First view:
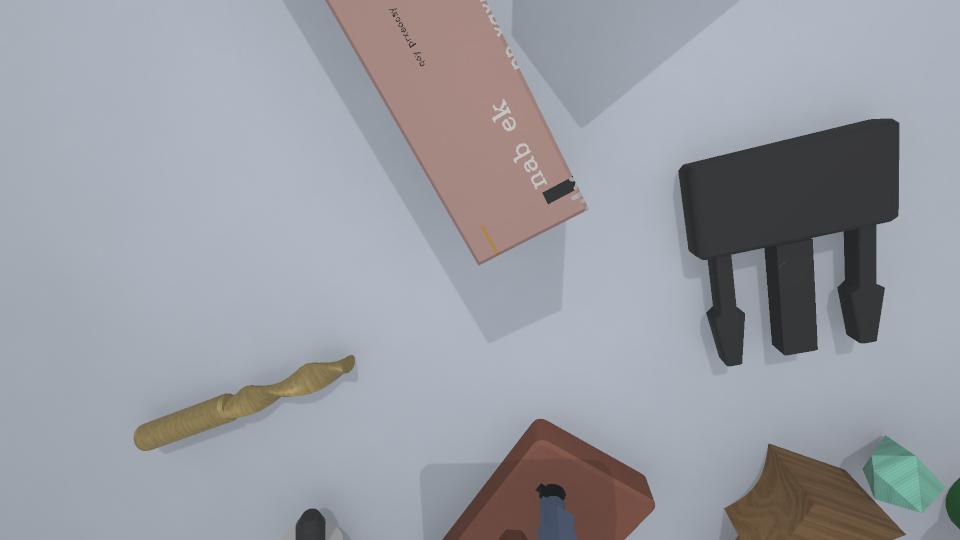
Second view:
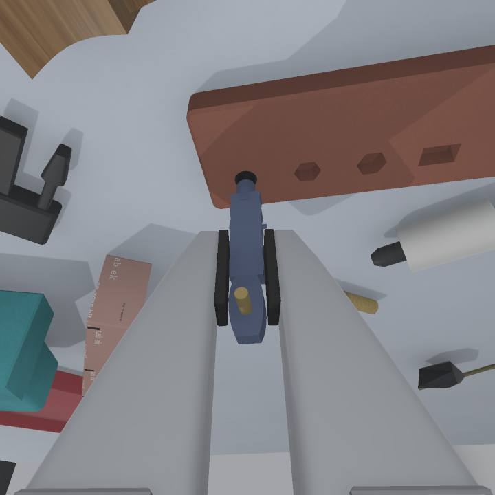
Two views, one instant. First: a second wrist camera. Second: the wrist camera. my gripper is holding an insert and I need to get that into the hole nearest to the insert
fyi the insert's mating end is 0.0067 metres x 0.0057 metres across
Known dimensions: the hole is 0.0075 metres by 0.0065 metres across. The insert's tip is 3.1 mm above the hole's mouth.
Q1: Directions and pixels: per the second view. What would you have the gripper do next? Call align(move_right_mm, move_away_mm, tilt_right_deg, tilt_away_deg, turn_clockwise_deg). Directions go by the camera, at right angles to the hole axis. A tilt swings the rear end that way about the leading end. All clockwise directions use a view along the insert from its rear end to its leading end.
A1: align(0.0, 0.1, 0, 0, 0)
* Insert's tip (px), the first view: [553, 504]
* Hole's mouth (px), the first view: [552, 494]
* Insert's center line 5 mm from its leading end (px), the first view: [554, 520]
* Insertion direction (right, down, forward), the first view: [0.09, -0.31, 0.95]
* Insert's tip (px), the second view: [245, 186]
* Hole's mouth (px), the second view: [245, 179]
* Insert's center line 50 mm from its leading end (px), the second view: [248, 336]
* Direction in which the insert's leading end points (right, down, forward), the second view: [0.00, -0.79, 0.61]
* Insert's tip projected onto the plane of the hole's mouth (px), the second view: [245, 179]
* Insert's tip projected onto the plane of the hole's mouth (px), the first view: [552, 494]
